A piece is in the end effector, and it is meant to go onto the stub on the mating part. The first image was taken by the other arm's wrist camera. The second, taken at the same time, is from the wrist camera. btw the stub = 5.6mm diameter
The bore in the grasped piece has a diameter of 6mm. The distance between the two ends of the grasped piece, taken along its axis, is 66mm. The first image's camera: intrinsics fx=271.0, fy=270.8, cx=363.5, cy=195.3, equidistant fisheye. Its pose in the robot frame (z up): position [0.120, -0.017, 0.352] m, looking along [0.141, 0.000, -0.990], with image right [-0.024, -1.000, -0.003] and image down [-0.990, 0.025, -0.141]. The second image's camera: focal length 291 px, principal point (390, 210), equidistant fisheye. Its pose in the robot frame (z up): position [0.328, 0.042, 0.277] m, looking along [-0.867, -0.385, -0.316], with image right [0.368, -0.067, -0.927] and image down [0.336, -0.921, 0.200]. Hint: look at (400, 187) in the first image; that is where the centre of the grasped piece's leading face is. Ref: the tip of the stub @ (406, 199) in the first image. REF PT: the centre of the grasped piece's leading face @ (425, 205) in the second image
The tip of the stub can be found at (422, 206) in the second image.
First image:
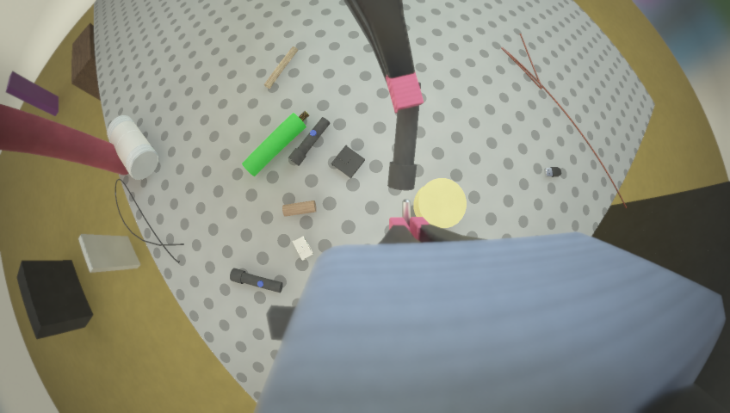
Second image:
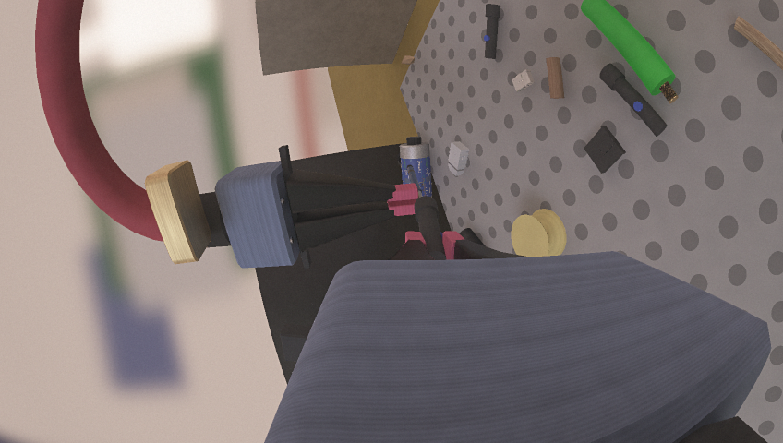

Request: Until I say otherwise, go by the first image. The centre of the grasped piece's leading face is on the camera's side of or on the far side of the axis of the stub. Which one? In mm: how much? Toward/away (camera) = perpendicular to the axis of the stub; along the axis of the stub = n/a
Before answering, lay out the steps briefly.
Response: The first image: leading end at (400, 187), stub at (406, 199)
The second image: leading end at (425, 205), stub at (422, 206)
Let g be the gap along the axis, d the offset away from the first image's camera, and s the offset to the right in the first image
s ≈ -3.6 mm
In the first image it looks 7.7 mm out along the axis: 0.97 g + 0.23 d = 7.7
In the second image it looks 2.5 mm across the axis (right is positive): 0.92 d - 0.4 s = 2.5
Solving: g = 7.7 mm, d = 1.2 mm
Answer: far side, 1.2 mm

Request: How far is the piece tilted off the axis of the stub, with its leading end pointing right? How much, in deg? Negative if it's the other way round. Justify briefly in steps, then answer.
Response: Leading end at (400, 187)
30 mm back along its center line: (405, 139)
If it were straight, that would be at (400, 139)
The difference has a component of 4.9 px right
At about 1.62 px/mm, that's 4.9 / 1.62 = 3.0 mm
Its tail end leans asin(3.0 / 30) = 6° that way, so its leading end points left
Answer: -6

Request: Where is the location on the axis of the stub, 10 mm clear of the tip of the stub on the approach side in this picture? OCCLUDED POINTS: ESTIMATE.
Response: (406, 183)

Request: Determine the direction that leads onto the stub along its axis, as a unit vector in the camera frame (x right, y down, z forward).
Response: [0.02, 0.98, 0.22]

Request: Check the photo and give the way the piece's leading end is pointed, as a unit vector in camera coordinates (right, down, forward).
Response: [-0.07, 0.96, 0.26]

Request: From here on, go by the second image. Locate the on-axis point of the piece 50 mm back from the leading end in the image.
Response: (432, 244)

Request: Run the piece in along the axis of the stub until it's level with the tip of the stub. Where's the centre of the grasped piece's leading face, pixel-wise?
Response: (424, 202)

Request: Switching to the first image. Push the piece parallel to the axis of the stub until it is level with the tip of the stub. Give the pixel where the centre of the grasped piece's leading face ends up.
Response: (400, 198)

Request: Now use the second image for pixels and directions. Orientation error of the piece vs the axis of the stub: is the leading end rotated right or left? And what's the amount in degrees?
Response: right, 4°

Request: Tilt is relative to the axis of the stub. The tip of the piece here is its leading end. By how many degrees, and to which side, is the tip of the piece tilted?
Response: 4° to the right
